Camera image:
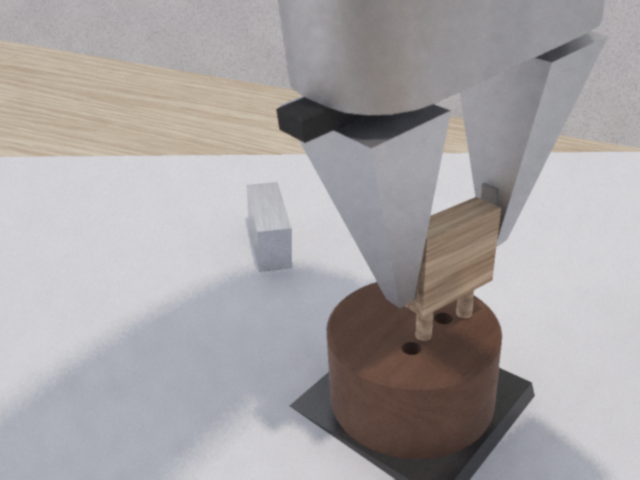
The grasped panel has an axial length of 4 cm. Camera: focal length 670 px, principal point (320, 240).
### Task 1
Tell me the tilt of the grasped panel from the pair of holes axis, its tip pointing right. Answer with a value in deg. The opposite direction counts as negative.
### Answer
-1
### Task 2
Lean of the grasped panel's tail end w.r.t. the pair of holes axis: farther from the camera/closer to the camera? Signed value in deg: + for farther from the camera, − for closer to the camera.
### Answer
3
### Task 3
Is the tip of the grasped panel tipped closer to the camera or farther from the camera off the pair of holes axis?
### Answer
closer
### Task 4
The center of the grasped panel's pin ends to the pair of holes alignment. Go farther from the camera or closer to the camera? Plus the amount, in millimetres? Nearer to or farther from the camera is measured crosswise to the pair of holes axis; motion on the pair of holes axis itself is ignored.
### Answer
closer, 3.3 mm
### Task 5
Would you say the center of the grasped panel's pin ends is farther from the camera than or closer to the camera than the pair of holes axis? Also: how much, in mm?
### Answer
farther, 3.3 mm
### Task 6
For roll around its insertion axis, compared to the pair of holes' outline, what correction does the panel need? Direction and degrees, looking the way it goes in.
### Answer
Counterclockwise 12°
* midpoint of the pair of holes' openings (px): (427, 332)
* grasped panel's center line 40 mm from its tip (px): (452, 216)
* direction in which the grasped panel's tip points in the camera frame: [0.03, 0.87, 0.49]
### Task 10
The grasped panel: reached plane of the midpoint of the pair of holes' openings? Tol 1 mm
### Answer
yes
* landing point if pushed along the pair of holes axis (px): (444, 327)
